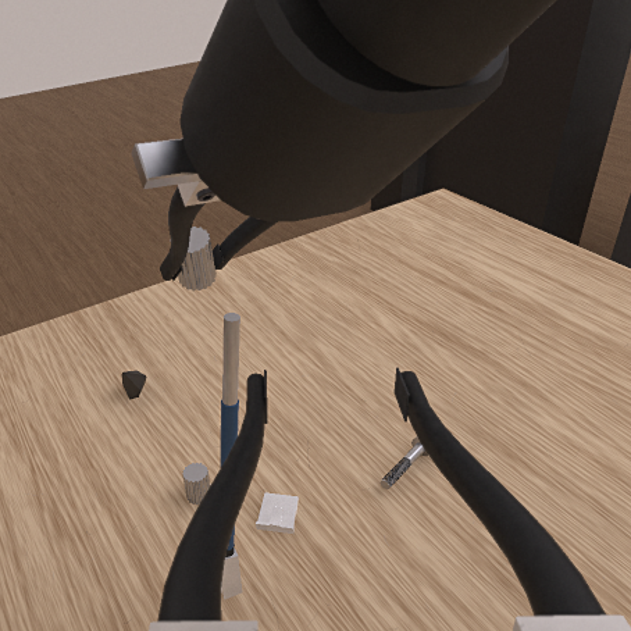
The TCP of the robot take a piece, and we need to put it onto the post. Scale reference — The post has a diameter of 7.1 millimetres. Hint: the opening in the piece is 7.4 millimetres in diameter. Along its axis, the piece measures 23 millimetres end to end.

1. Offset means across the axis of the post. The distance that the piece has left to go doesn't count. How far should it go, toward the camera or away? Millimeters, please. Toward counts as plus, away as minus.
+28 mm
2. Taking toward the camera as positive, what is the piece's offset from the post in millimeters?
-28 mm
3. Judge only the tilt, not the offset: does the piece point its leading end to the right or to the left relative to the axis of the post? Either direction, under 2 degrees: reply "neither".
Right
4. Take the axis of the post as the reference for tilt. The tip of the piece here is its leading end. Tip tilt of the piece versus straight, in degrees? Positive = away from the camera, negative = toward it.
+17°
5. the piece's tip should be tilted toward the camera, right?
yes
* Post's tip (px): (231, 317)
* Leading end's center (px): (197, 277)
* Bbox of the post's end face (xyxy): [223, 312, 240, 321]
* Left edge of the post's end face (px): (223, 316)
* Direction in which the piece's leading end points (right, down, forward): [0.06, 0.63, 0.77]
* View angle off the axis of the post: 58 degrees
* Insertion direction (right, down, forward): [-0.05, 0.83, 0.55]
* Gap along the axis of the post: 4 mm
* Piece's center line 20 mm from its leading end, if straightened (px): (197, 237)
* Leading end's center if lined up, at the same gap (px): (232, 309)
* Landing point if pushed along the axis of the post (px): (197, 284)
